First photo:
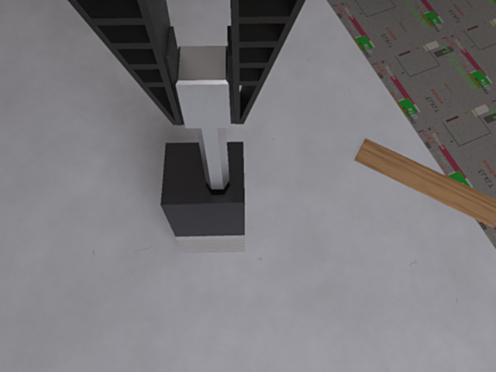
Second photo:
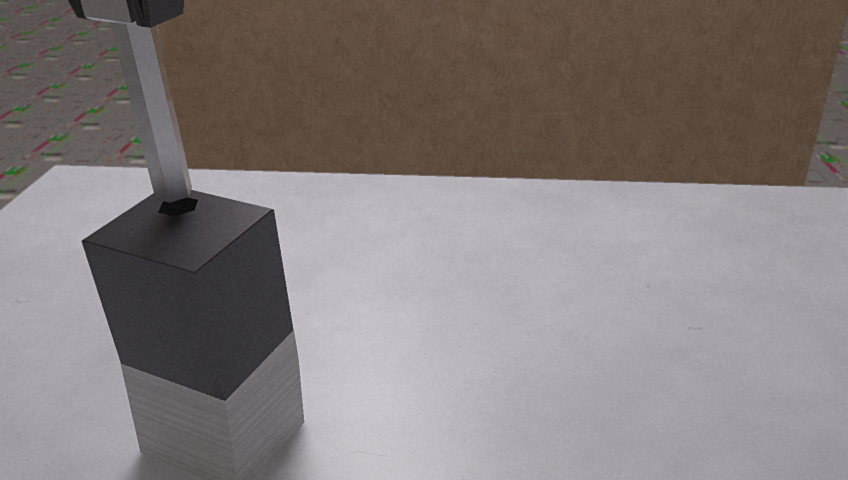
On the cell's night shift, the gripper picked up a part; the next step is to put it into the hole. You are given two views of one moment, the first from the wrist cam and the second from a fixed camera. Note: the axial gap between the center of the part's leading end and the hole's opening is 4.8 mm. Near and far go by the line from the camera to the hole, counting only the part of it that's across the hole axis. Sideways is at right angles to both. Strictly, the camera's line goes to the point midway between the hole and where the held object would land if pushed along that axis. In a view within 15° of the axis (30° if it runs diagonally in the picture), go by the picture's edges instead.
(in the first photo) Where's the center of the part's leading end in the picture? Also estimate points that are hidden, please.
[217, 180]
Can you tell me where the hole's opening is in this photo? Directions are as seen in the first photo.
[217, 185]
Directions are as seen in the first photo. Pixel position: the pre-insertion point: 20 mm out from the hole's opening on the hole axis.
[215, 168]
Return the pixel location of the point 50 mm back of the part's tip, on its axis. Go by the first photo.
[211, 129]
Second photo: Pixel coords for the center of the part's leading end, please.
[174, 194]
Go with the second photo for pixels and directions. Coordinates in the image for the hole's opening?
[178, 206]
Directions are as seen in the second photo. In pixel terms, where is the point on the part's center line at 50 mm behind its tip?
[140, 55]
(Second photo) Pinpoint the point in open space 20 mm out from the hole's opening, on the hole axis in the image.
[166, 154]
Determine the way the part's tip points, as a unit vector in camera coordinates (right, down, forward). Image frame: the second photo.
[0.04, 0.84, 0.54]
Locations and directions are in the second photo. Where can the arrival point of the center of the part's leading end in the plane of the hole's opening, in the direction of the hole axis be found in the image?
[177, 206]
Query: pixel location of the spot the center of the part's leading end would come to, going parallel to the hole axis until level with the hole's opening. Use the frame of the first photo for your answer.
[218, 184]
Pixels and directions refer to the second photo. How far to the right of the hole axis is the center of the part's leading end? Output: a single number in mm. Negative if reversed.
-0.5
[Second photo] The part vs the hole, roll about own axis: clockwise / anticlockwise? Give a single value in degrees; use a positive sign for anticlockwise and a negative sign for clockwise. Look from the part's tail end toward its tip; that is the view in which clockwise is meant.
0
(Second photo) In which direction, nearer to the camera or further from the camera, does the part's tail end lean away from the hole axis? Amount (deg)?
0 deg
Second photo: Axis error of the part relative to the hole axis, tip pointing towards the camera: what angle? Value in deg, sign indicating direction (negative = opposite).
0
